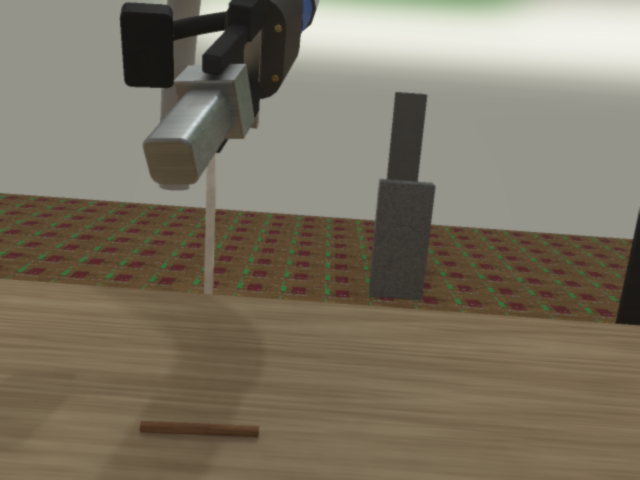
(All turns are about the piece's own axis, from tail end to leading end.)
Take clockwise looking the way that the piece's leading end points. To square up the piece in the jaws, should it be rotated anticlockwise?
yes
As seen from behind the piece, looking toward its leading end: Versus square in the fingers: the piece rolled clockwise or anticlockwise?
clockwise
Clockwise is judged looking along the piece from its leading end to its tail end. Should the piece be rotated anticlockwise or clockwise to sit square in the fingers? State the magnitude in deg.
clockwise, 11 degrees
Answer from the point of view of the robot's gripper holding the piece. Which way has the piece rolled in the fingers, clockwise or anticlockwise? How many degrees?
clockwise, 11 degrees
